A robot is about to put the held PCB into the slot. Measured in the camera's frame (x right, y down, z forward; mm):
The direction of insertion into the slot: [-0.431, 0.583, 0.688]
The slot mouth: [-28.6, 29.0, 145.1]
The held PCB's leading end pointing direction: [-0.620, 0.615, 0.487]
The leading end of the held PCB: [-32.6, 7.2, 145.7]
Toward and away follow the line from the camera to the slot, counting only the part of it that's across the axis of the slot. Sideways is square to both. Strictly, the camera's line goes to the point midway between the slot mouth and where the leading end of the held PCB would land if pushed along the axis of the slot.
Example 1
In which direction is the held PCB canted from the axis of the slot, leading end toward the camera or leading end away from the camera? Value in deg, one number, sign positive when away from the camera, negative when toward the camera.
-13

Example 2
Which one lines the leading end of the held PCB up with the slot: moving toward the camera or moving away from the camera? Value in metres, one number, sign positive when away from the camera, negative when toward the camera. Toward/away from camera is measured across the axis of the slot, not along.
-0.0135

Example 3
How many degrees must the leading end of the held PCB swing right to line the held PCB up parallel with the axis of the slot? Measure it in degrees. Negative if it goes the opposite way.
10

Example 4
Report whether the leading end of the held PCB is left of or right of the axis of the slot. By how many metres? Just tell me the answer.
0.0141 m left
